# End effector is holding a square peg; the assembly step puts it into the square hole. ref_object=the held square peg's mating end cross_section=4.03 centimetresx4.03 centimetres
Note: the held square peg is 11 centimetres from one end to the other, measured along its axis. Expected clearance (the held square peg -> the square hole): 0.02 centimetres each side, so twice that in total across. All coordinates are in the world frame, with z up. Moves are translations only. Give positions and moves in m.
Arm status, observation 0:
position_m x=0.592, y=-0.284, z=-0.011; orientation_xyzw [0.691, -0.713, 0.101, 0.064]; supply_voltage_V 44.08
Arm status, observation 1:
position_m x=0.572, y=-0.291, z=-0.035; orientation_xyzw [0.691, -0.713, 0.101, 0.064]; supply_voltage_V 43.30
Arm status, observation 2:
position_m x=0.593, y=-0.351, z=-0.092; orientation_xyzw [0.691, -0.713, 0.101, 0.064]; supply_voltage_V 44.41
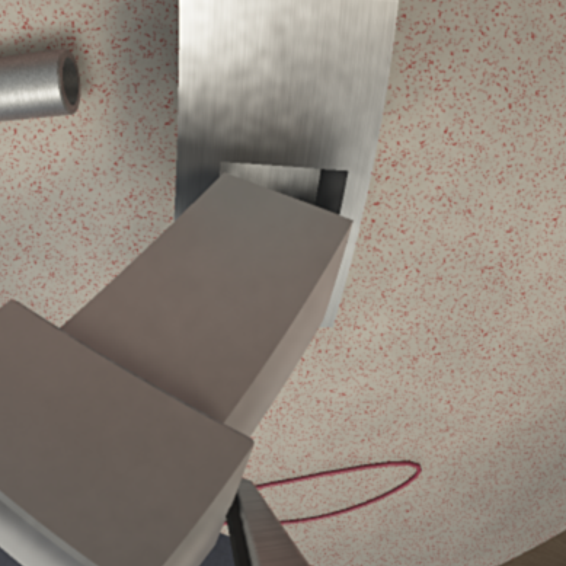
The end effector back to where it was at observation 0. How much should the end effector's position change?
x=-0.001, y=0.067, z=0.081
